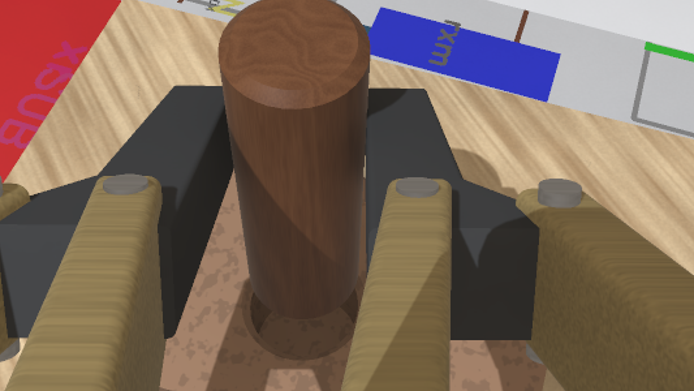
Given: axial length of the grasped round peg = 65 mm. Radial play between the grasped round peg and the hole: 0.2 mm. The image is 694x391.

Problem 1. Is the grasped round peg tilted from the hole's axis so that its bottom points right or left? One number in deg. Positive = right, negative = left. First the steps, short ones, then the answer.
Bottom at (304, 273)
50 mm back along its center line: (297, 111)
If it were straight, that would be at (291, 111)
The difference has a component of 5.9 px right
At about 6.96 px/mm, that's 5.9 / 6.96 = 0.8 mm
Its back end leans asin(0.8 / 50) = 1° that way, so its bottom points left
=> -1
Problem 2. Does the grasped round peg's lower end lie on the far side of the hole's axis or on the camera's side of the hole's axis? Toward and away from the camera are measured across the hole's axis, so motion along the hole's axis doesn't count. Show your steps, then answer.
Bottom at (304, 273), hole at (304, 301)
Gap along the axis ≈ 6.9 mm
Pushed straight in, it lands at (305, 289)
Its miss has a component of 11.3 px away from the camera
Scale that way ≈ 4.76 px/mm
Offset = 11.3 / 4.76 = 2.4 mm
=> far side
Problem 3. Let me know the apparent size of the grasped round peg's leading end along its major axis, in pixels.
90 px
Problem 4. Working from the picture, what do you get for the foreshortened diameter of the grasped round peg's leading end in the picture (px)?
80 px
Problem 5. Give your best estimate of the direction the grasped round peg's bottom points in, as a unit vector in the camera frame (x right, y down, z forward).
[-0.05, 0.60, 0.80]
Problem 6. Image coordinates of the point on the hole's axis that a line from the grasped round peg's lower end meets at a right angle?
(302, 284)
